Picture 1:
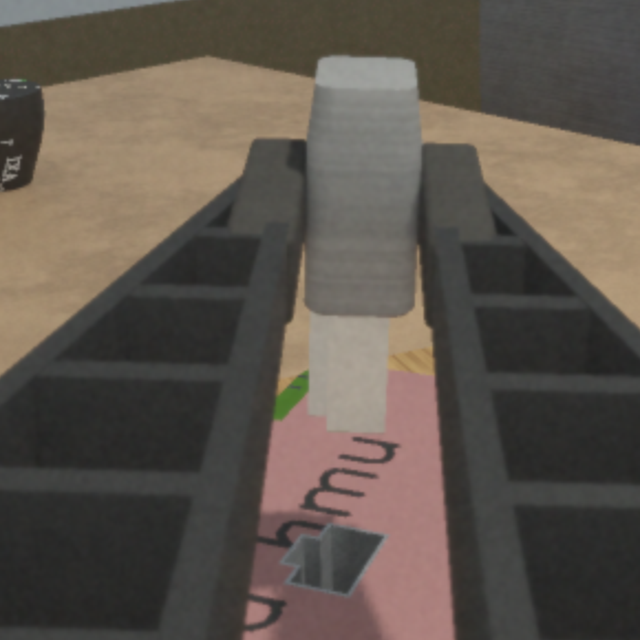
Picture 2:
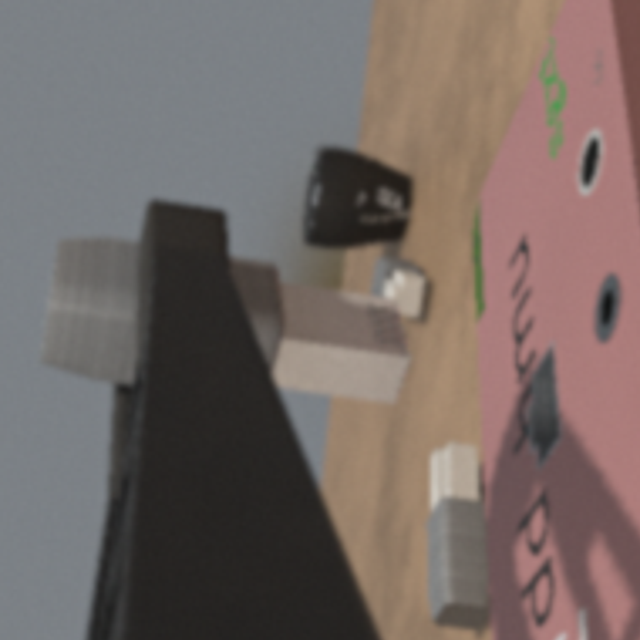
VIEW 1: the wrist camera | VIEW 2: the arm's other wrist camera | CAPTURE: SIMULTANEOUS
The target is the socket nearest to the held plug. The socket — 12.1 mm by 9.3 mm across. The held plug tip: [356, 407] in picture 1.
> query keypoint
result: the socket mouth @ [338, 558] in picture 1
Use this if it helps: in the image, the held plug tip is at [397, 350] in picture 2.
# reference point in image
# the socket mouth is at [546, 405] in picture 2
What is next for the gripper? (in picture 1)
Tilt the held plug's back end 3° left and 4° away from the camera, pivoting on its tip. Turn it 21° clockwise, as seen from its back end. Shift the held plug 3 mm left and 3 mm towards the camera. Then guide it straight in.
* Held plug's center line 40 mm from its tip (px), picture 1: [366, 76]
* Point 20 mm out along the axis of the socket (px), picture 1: [333, 402]
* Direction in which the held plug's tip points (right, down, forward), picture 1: [-0.03, 0.96, 0.29]
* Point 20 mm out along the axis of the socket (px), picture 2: [374, 382]
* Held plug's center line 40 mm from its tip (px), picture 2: [54, 300]
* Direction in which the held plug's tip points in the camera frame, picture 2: [0.98, 0.15, 0.10]
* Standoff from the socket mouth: 18 mm
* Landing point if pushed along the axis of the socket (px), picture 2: [547, 371]
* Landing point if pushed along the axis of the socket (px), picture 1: [360, 541]
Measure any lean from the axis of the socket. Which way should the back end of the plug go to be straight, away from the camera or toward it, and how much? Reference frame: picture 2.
Away from the camera, 5 degrees.
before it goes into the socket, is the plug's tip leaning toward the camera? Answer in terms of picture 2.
no
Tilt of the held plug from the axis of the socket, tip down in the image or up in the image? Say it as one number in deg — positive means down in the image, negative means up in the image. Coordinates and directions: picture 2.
1
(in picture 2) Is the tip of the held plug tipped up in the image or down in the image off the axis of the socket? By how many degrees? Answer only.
Down, 1°
